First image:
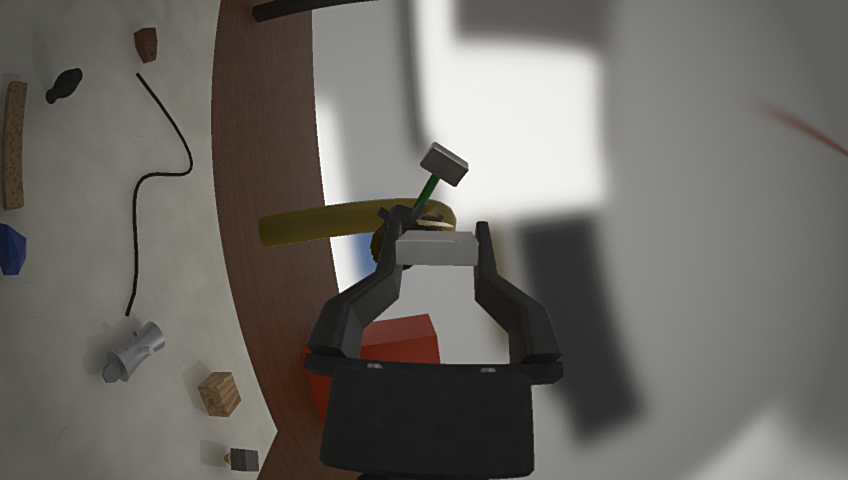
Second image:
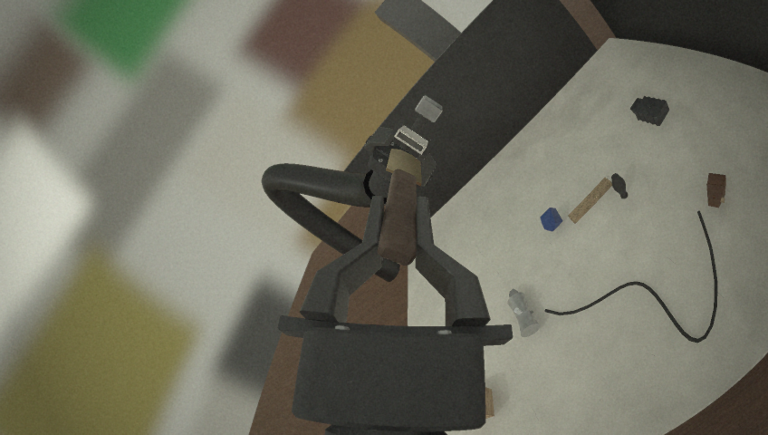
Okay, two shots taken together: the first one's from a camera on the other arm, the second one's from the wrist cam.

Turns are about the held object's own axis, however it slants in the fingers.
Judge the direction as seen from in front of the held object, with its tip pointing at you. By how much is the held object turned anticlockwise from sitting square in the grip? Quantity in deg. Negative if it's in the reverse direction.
25
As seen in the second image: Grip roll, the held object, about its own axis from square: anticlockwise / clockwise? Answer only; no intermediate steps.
Clockwise
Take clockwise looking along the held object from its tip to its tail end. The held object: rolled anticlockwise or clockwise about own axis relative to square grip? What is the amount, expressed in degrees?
25° anticlockwise
